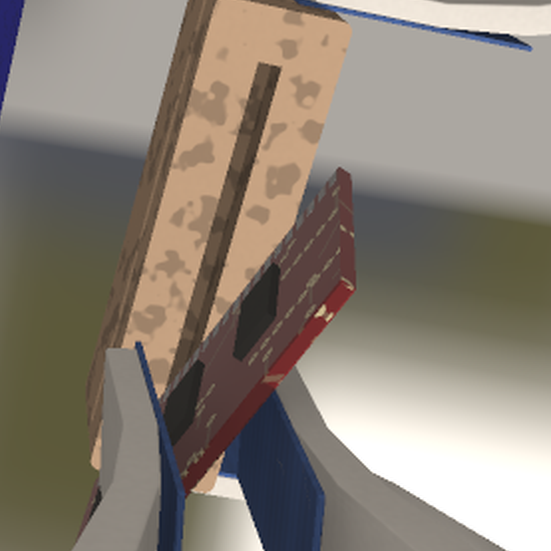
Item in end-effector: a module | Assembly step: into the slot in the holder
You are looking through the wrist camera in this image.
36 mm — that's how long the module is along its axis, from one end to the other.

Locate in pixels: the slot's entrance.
[214, 257]
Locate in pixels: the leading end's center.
[216, 335]
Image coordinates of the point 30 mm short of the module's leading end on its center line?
[193, 454]
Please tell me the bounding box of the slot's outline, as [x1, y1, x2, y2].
[152, 61, 282, 438]
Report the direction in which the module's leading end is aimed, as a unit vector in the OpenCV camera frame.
[0.26, -0.28, 0.93]
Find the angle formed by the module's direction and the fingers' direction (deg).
14°
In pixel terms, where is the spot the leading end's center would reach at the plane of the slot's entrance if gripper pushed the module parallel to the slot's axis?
[202, 290]
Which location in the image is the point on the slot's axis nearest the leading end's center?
[229, 300]
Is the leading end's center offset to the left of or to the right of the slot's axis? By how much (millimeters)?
left, 2.6 mm
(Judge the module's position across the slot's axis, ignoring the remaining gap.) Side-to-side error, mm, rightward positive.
-2.6 mm
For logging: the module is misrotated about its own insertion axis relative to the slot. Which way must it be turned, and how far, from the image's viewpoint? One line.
counterclockwise 19 degrees
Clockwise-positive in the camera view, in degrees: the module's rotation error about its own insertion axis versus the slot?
19°
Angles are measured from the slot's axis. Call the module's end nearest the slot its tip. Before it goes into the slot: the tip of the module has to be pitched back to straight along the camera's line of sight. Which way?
Toward the lens
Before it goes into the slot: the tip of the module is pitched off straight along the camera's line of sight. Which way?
Away from the lens
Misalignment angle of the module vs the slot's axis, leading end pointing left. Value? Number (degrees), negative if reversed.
-10
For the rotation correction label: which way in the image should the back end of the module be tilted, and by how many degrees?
Right, 10°
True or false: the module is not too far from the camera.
False
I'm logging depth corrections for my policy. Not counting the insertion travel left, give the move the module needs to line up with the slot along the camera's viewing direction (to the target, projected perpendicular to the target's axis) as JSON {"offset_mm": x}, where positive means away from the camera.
{"offset_mm": -3.7}
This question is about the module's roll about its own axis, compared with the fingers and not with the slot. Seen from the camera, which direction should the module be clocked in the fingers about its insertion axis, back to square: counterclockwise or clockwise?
counterclockwise
